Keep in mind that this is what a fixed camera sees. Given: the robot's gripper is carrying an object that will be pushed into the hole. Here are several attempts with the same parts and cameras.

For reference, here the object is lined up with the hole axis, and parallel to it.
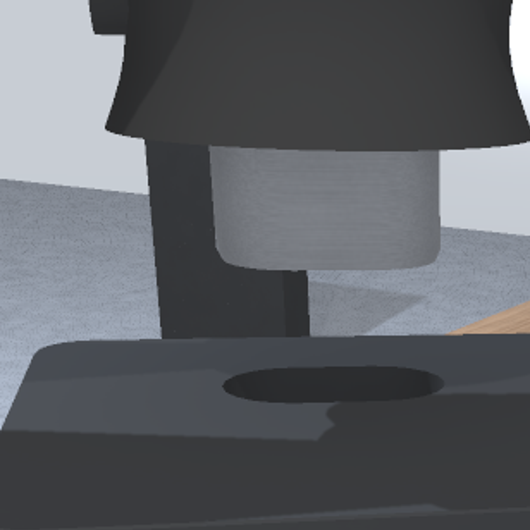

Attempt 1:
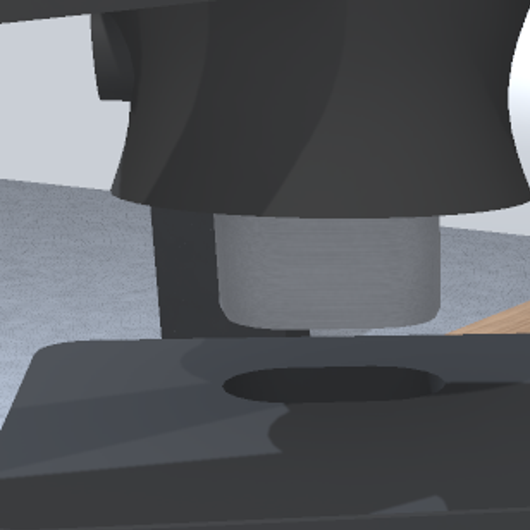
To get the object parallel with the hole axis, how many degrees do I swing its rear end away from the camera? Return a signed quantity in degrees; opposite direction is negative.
0
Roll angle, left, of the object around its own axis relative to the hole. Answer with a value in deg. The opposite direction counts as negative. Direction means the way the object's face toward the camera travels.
0

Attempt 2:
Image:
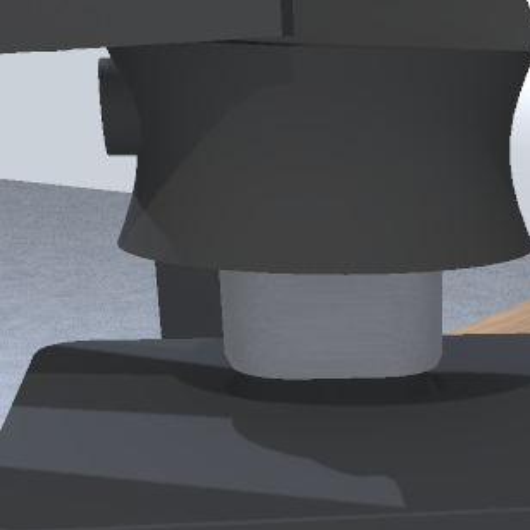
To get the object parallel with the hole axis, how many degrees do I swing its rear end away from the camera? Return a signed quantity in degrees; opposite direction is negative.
0
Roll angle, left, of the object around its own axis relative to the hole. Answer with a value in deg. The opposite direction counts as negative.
0
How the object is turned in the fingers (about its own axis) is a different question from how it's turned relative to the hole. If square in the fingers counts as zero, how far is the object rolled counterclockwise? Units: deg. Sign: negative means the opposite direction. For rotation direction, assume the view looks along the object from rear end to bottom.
22

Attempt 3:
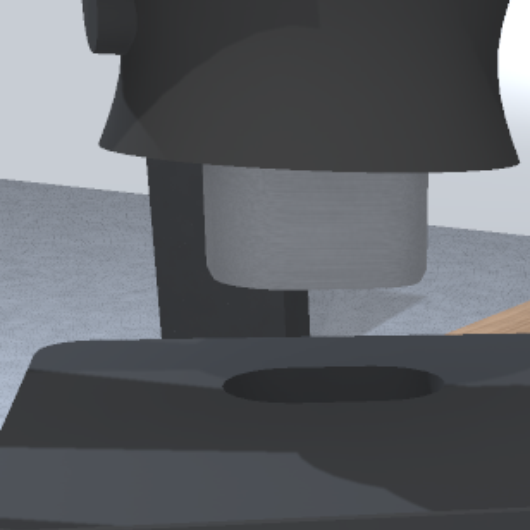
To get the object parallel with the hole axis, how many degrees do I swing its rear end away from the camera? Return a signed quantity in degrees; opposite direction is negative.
-1
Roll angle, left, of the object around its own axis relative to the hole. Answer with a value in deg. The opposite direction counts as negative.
-12
